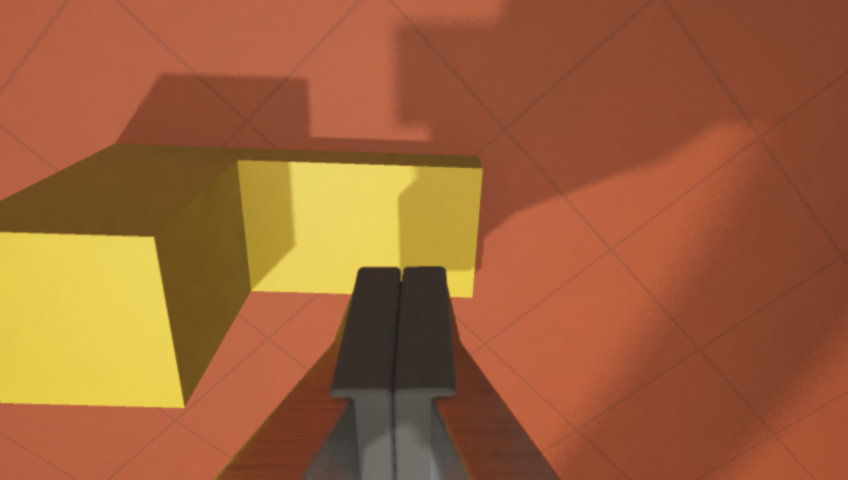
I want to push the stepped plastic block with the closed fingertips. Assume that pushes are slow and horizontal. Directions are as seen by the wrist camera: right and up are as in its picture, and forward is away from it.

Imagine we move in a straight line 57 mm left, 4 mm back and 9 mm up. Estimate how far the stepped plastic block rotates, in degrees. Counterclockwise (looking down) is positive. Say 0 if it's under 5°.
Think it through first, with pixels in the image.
The push goes from [402, 309] to [146, 270].
In the image, it goes mostly left.
The center of mass is at [206, 247]. Projected to the push's height, it's at [183, 274].
The push's line passes through the center of mass.
Pushing left, through the center of mass, slides it with almost no turn.
Answer: 0

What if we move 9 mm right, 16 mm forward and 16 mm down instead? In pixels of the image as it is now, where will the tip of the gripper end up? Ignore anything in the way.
[439, 365]

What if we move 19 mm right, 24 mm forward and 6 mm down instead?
[476, 318]

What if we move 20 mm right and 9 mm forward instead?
[484, 304]

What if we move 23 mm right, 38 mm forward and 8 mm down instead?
[483, 320]

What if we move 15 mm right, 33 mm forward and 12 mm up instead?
[460, 251]
